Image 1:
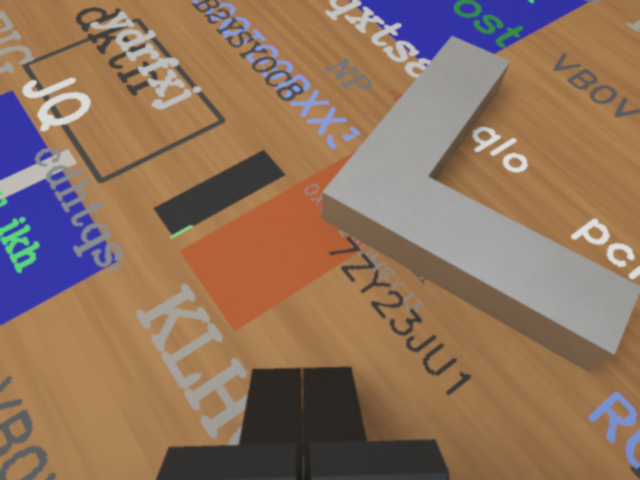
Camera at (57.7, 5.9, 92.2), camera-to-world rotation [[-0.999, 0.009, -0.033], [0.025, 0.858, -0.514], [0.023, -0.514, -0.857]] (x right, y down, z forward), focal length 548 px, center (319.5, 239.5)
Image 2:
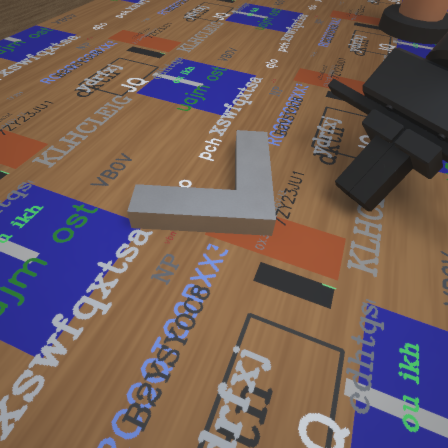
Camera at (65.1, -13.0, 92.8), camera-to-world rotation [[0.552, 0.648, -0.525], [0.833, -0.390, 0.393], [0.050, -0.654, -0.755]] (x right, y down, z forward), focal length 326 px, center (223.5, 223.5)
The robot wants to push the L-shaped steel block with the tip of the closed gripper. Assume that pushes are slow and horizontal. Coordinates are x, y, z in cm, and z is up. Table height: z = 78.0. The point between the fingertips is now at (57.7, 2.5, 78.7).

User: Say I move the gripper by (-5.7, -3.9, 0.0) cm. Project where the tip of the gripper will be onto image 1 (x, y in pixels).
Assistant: (502, 263)

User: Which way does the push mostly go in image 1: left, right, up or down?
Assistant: right

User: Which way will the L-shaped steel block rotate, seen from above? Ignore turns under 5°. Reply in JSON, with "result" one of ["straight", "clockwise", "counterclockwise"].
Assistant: {"result": "counterclockwise"}
